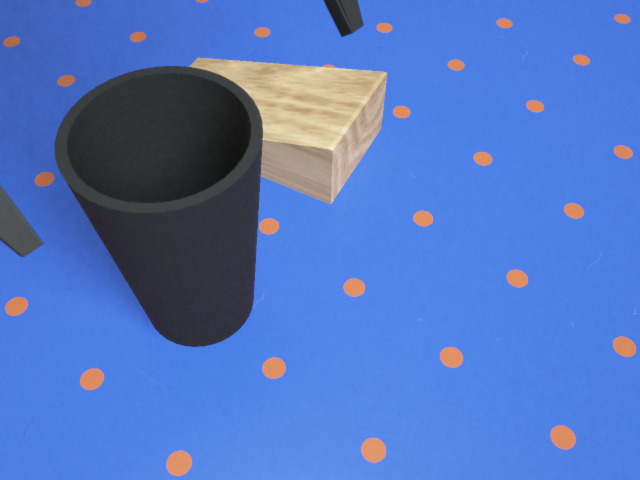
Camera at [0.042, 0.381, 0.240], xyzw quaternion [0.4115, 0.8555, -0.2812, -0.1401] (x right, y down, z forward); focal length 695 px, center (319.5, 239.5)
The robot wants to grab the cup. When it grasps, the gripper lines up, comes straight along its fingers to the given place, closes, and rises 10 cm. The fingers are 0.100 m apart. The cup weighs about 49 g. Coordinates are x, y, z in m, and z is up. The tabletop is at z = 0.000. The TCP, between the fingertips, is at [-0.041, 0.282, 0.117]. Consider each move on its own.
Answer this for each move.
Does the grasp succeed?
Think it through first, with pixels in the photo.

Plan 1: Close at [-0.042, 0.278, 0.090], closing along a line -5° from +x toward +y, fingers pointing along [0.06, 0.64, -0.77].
Open fingertips: [68, 296] and [336, 101]
Their height above the table: 0.090 m
Way in: clear.
The fingers overlap it by 0.007 m from their tips.
They meet a corner or a slope.
That's too steep for friction to hold.
Answer: No

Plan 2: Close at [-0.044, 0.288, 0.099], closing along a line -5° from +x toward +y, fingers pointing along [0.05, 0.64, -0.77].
Open fingertips: [91, 296] and [366, 90]
Their height above the table: 0.099 m
Way in: clear.
Between the pads: nothing. They close 0.006 m to the side of it.
Answer: No
